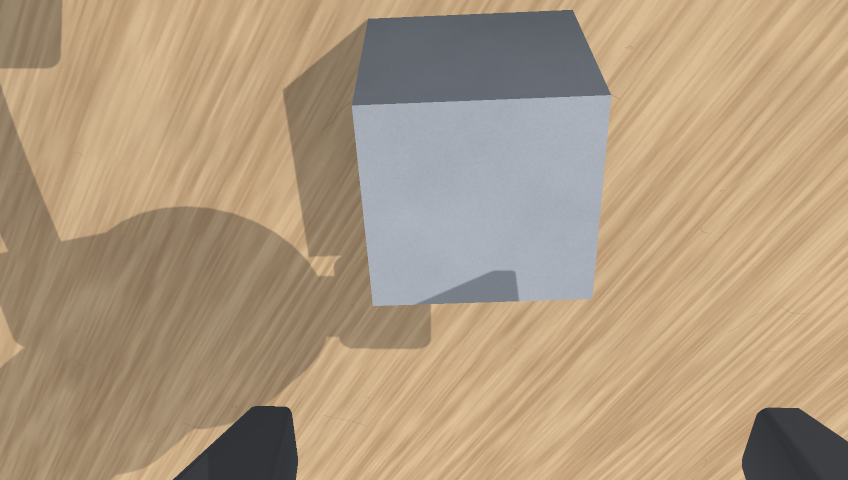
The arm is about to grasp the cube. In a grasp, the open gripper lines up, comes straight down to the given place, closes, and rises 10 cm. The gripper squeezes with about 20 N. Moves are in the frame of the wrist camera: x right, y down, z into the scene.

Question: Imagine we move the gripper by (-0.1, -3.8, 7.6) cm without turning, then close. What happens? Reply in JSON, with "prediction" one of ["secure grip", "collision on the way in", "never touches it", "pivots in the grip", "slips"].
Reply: {"prediction": "never touches it"}

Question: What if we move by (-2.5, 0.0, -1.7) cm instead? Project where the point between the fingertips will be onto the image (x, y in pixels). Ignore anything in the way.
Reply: (373, 459)

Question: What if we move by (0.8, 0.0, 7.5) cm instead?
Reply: (516, 366)
